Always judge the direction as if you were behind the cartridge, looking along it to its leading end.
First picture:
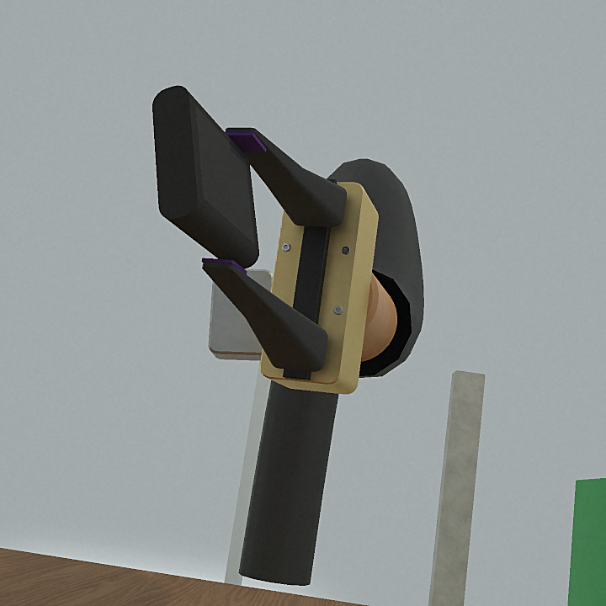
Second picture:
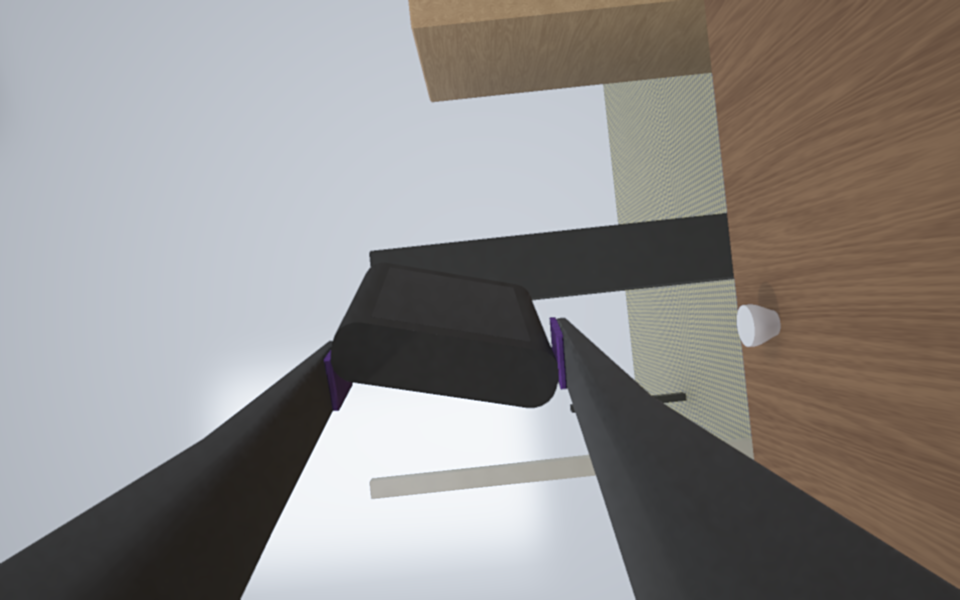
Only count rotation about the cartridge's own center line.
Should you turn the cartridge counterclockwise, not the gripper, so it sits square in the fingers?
yes
